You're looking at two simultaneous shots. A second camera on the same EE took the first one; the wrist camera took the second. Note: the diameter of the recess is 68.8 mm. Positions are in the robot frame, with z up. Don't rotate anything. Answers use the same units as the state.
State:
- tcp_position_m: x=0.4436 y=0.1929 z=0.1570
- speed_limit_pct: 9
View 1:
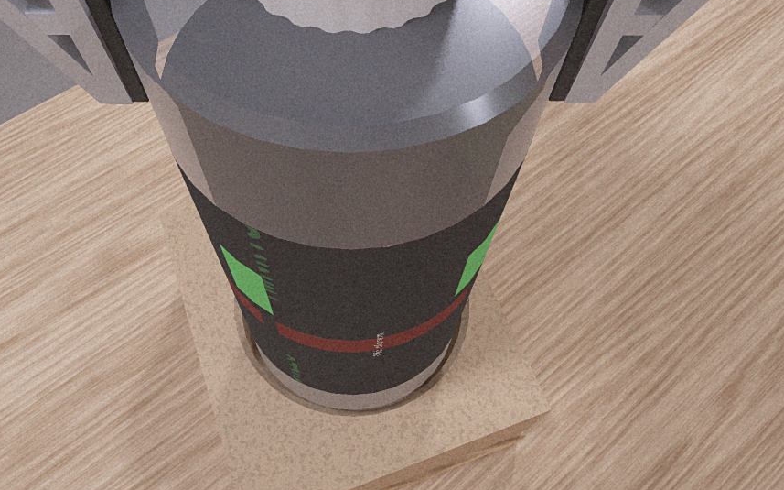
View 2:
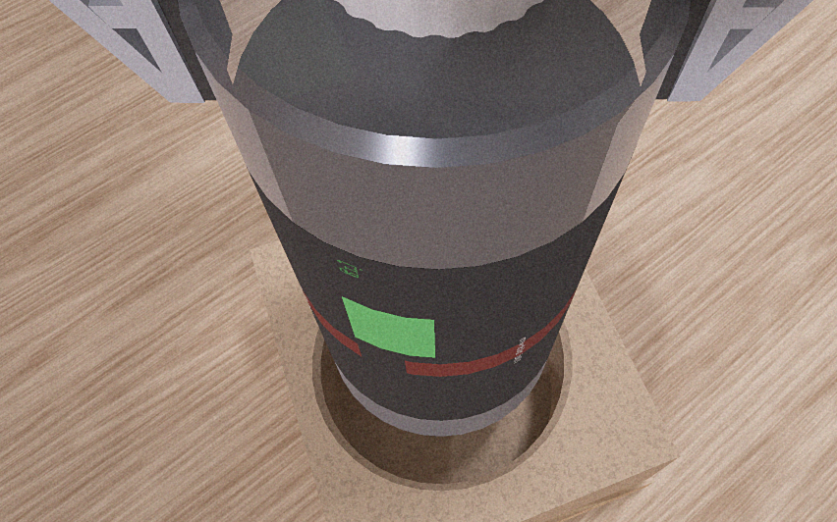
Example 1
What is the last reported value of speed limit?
9%

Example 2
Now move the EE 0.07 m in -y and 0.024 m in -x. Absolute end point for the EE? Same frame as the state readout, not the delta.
x=0.4196 y=0.1229 z=0.1570
